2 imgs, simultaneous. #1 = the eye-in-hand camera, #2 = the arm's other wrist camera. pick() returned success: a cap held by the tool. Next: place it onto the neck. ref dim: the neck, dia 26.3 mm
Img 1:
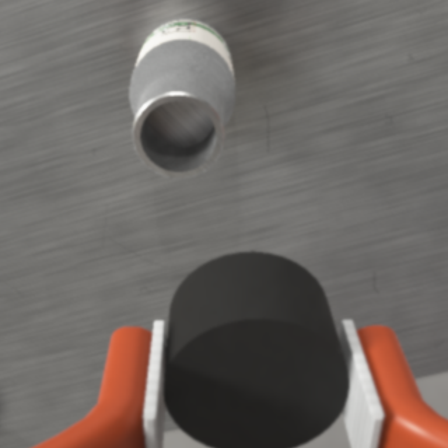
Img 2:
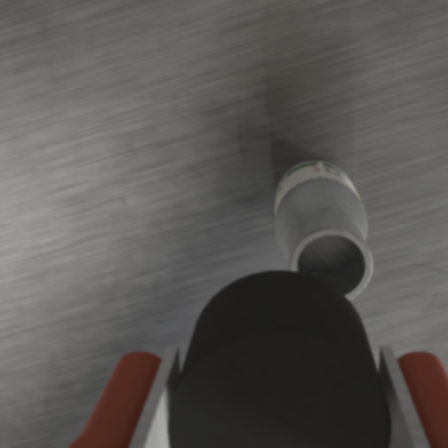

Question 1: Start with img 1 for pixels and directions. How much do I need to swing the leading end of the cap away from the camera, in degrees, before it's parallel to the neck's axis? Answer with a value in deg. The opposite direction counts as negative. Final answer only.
0

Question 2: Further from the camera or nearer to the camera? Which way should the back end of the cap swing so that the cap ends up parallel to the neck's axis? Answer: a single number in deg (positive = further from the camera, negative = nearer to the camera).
0

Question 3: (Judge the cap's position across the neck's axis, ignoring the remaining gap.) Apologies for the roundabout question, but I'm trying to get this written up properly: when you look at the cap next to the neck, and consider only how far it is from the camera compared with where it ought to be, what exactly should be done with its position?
Move it closer to the camera

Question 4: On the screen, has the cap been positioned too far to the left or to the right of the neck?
It has been positioned too far to the right.

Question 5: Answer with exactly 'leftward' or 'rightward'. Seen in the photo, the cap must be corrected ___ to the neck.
leftward
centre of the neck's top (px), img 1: (178, 137)
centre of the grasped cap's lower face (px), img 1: (248, 317)
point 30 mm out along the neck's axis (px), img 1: (173, 185)
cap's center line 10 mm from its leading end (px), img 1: (252, 352)
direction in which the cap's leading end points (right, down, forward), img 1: [0.00, -0.48, 0.88]
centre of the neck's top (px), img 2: (331, 267)
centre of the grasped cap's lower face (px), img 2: (279, 350)
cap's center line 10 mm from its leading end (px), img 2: (279, 386)
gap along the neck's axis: 63.6 mm
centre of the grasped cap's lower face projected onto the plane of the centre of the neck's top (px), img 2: (279, 227)
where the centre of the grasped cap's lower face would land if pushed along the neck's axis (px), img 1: (234, 178)
